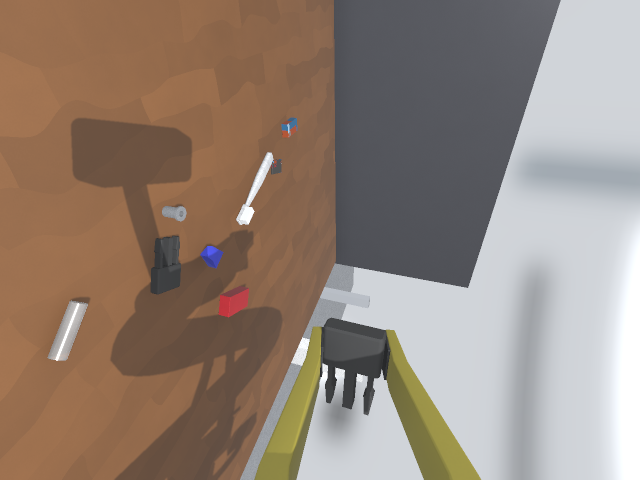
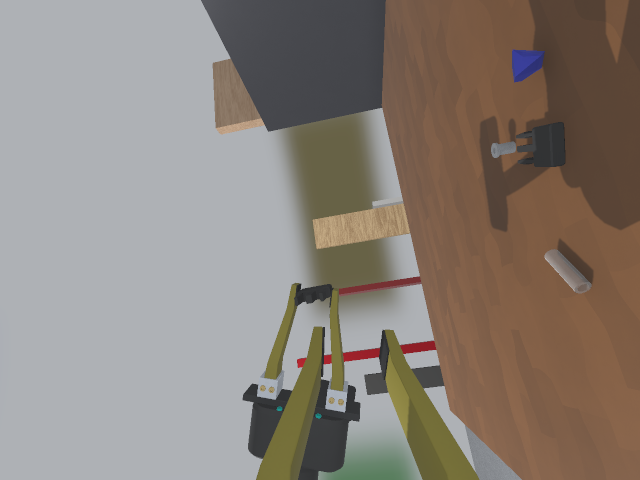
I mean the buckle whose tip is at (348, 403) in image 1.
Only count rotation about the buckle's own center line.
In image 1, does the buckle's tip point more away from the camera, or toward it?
away

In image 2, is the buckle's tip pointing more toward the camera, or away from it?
toward

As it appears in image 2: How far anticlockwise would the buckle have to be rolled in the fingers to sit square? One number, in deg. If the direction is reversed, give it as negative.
-18

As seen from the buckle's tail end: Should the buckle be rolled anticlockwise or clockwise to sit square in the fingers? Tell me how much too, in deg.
anticlockwise, 18°
